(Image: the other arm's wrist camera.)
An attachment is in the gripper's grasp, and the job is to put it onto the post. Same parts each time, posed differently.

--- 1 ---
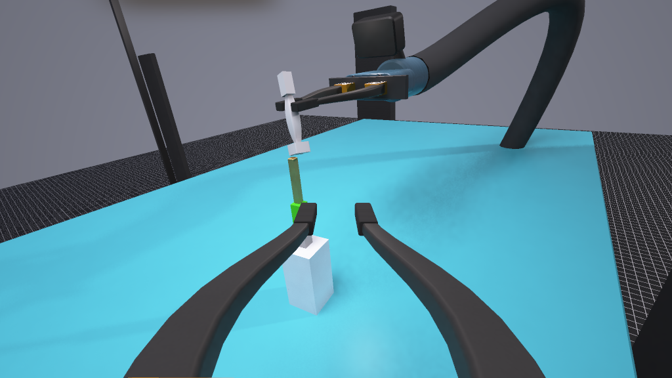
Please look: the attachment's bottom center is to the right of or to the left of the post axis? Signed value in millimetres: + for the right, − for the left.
+6.6
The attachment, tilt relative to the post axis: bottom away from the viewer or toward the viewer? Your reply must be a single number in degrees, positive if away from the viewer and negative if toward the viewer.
-20
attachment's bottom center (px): (300, 153)
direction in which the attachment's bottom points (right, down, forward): [0.19, 0.98, 0.08]

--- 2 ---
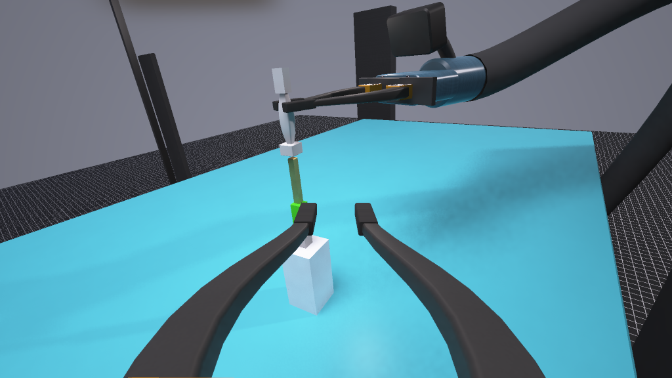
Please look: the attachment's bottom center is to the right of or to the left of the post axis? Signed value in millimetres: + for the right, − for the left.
-0.1
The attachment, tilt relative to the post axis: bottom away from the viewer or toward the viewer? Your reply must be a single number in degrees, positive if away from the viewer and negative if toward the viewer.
0
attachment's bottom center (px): (291, 153)
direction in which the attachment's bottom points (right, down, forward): [0.07, 0.91, 0.40]

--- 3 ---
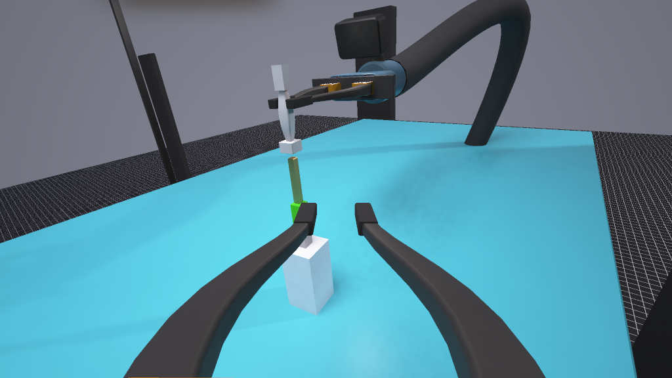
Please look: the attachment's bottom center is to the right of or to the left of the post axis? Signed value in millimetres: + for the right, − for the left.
0.0
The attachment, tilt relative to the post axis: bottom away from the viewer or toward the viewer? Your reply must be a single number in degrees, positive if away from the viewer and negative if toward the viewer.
0
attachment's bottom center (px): (291, 151)
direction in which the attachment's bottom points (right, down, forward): [0.07, 0.91, 0.40]
